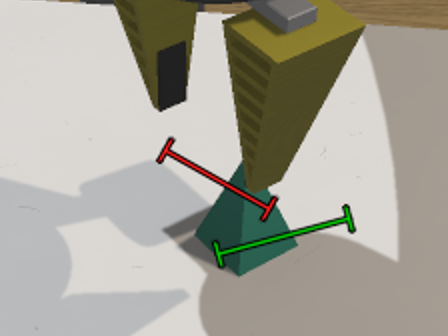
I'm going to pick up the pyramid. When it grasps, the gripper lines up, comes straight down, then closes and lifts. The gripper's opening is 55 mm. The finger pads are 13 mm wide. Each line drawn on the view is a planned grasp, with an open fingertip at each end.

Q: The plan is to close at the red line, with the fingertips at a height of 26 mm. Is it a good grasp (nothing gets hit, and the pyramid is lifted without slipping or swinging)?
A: Yes.
